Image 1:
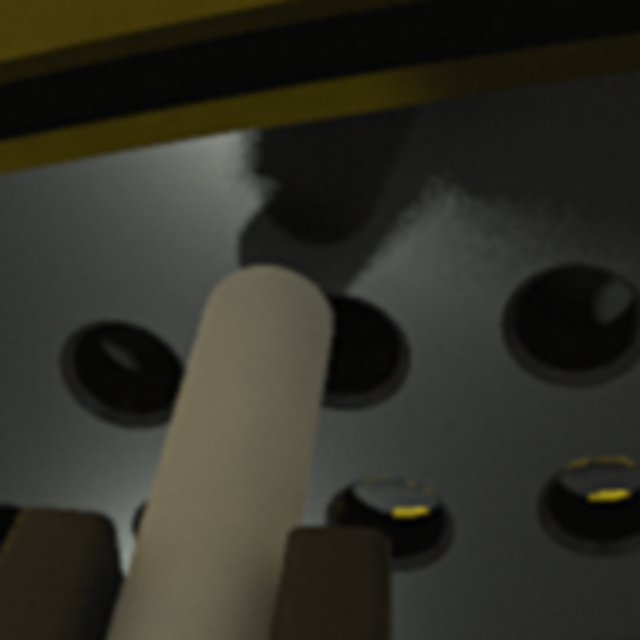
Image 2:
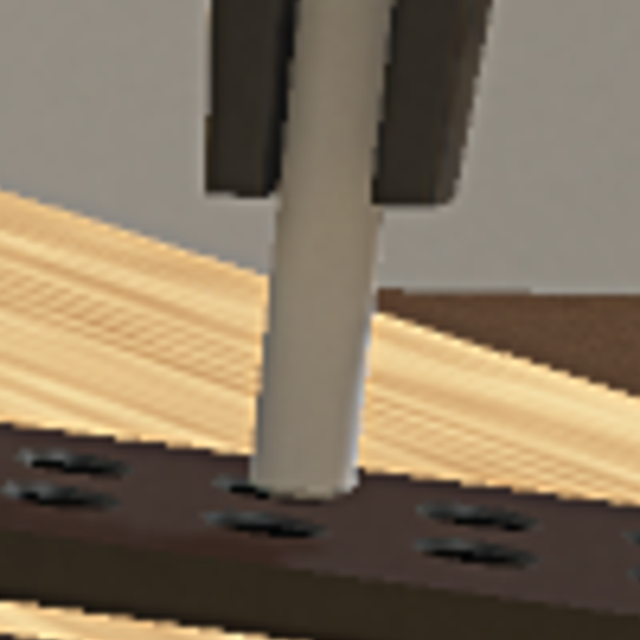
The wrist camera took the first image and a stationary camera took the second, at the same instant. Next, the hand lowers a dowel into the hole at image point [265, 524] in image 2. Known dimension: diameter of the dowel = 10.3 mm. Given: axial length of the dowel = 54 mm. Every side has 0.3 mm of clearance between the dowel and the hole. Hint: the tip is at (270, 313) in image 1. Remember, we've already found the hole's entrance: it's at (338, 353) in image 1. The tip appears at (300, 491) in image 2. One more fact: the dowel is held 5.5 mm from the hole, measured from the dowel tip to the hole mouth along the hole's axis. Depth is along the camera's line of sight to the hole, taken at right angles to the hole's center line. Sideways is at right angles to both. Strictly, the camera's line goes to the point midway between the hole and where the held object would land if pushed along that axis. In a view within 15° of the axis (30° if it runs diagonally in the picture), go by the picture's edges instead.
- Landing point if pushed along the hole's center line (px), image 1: (283, 277)
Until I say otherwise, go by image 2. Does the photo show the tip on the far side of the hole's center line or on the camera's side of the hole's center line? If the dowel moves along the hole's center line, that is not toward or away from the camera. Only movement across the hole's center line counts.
Camera's side
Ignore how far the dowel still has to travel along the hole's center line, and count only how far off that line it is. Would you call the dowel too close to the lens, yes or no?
Yes
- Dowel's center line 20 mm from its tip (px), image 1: (233, 476)
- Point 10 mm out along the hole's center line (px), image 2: (282, 433)
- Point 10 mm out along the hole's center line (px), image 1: (319, 425)
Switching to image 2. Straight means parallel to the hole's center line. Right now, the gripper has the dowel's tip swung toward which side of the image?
Right
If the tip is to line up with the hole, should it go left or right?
Left
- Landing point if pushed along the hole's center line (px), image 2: (290, 542)
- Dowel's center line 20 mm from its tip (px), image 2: (320, 302)
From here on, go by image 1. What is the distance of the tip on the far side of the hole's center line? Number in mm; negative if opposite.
-6.0
